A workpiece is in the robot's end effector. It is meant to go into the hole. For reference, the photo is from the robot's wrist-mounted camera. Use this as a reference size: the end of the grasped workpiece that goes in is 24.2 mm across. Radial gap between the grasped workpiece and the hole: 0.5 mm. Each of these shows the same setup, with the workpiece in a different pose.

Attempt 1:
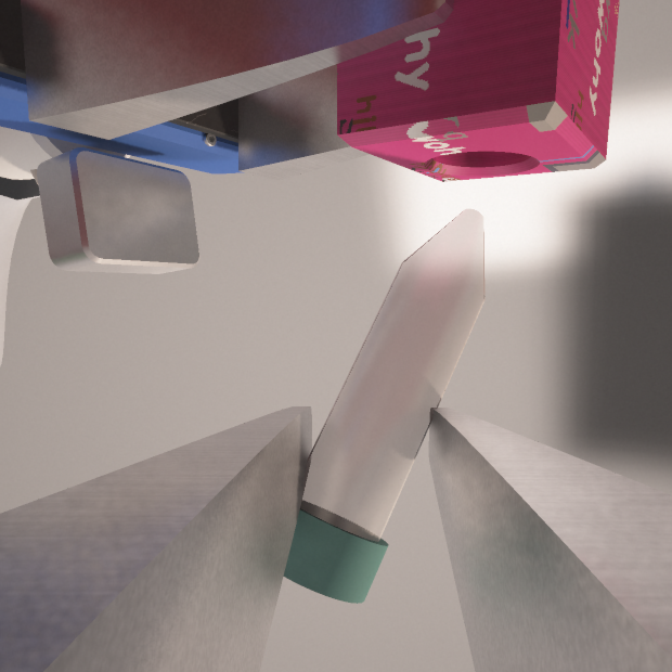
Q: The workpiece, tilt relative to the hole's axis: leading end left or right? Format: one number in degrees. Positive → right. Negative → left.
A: 20

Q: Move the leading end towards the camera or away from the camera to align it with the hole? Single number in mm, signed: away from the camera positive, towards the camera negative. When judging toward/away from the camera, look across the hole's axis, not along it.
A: -6.3

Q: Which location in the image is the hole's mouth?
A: (480, 165)

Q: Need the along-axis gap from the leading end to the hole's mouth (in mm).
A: 11.8 mm

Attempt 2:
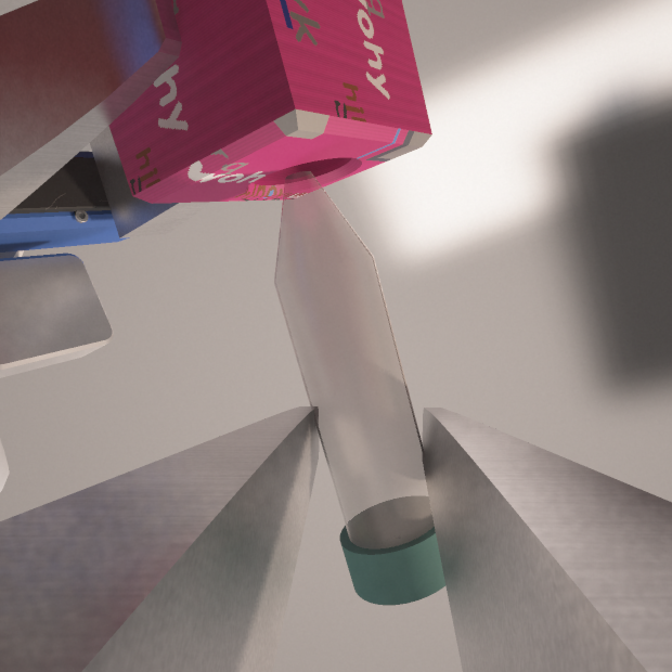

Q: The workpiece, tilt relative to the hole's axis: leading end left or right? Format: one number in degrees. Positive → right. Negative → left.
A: 0

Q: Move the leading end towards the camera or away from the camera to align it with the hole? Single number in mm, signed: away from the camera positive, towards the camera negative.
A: 9.3

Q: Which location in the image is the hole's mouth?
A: (304, 177)

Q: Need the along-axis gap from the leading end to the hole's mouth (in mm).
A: 1.0 mm

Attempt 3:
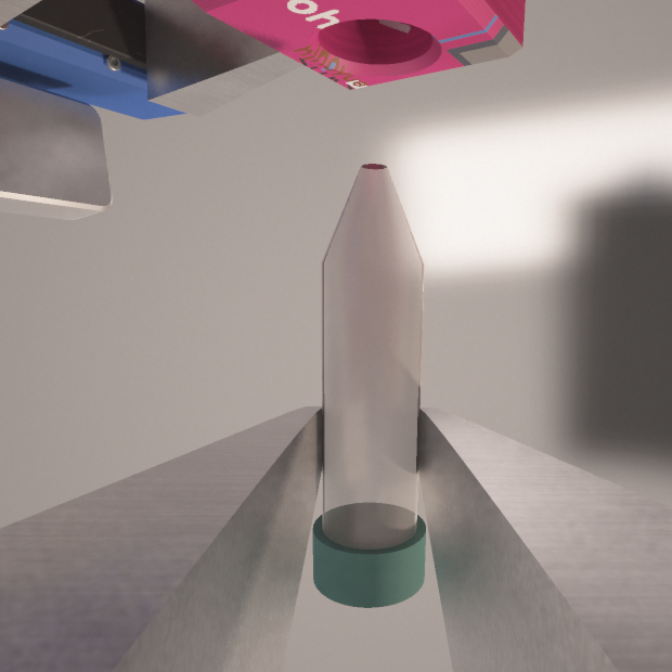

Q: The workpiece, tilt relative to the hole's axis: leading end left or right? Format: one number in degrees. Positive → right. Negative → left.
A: 0

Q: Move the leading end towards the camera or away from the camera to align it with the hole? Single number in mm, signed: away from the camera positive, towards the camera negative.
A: 0.0

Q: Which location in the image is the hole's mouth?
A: (375, 51)

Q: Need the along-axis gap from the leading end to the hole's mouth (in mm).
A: 24.2 mm

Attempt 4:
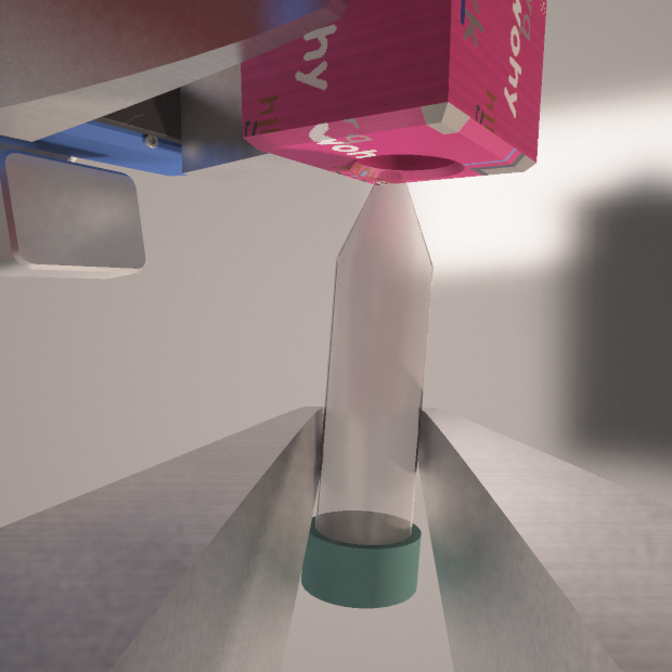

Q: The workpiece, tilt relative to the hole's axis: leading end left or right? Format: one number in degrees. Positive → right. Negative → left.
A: 4

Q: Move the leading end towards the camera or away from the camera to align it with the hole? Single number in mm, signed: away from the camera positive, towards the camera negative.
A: 0.3

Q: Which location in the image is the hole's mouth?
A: (404, 168)

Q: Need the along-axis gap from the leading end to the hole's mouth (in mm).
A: 1.7 mm

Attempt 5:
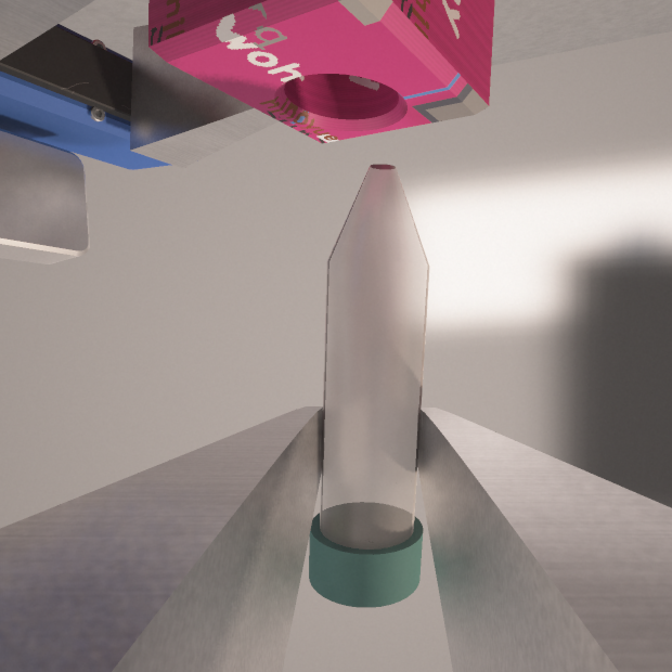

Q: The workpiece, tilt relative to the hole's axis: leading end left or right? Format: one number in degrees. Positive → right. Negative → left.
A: 0

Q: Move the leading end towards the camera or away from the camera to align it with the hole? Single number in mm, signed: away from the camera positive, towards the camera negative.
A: -2.0

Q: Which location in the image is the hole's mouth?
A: (341, 105)

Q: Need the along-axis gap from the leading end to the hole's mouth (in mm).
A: 12.0 mm

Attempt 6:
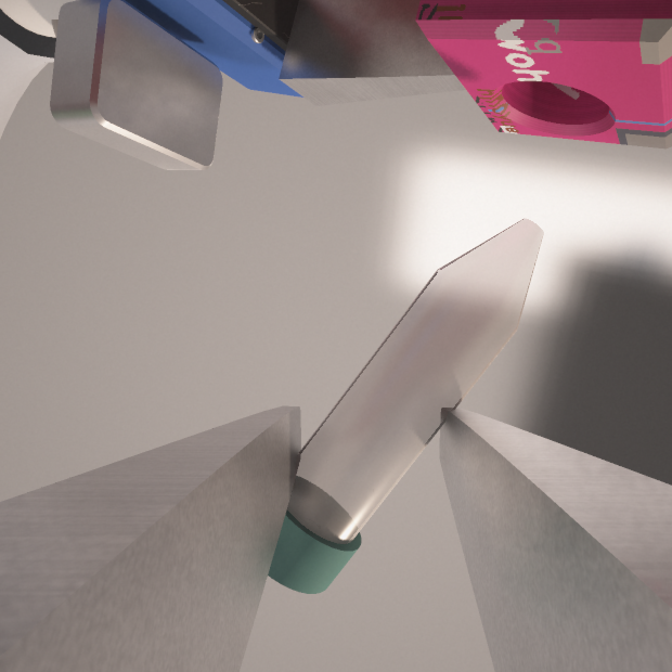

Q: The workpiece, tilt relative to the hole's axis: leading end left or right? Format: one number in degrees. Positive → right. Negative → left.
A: 21

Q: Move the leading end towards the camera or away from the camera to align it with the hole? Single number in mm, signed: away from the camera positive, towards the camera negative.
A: 2.1

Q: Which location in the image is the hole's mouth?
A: (551, 111)

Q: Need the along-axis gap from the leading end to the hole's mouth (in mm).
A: 26.8 mm
